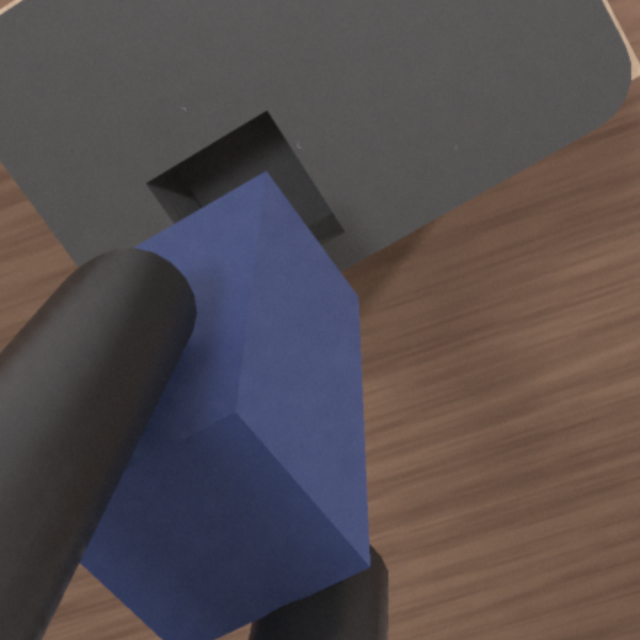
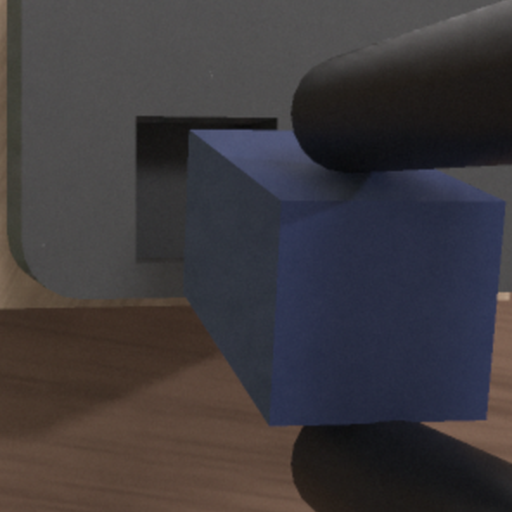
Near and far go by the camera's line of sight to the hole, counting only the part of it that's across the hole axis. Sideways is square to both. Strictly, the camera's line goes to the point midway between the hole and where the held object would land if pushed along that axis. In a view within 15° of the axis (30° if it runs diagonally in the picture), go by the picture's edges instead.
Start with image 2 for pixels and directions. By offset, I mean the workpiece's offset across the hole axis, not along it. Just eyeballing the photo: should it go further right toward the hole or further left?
It should go further left.
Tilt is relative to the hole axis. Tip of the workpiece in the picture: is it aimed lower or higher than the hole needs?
higher
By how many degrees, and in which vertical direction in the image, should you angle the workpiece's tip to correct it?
11° down
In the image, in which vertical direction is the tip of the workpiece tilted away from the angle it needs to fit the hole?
Up
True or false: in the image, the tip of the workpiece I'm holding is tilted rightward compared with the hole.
True
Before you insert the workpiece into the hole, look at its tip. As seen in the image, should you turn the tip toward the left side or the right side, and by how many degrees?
The left side, 2 degrees
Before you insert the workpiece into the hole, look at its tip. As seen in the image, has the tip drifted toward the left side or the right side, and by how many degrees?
The right side, 2 degrees
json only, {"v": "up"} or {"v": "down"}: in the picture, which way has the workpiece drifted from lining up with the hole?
{"v": "down"}
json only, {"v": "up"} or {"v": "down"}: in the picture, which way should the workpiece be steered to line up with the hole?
{"v": "up"}
